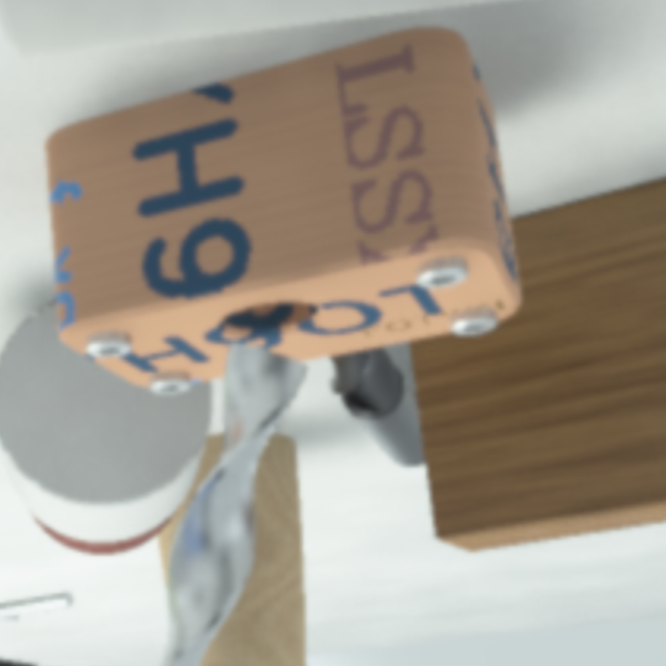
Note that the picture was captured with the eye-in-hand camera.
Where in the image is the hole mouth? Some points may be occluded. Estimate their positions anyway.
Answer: (271, 320)

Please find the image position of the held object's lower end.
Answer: (268, 355)

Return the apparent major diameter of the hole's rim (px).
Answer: 97 px

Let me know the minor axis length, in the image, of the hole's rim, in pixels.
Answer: 30 px

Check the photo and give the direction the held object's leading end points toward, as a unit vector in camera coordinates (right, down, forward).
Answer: [0.28, -0.95, 0.15]

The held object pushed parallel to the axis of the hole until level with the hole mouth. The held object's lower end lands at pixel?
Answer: (261, 292)

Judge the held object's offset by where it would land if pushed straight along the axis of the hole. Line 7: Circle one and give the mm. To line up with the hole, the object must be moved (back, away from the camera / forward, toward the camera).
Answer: Back, away from the camera, 9.5 mm

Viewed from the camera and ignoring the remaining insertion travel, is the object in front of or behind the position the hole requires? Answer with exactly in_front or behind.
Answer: in_front

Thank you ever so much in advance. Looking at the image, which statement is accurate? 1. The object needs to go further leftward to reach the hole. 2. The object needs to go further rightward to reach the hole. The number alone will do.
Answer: 2

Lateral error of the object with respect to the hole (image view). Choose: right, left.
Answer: Left

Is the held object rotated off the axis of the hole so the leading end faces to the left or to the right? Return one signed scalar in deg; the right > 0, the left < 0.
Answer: 21

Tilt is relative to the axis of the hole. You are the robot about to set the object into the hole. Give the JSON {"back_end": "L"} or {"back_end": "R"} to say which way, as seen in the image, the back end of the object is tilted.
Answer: {"back_end": "L"}
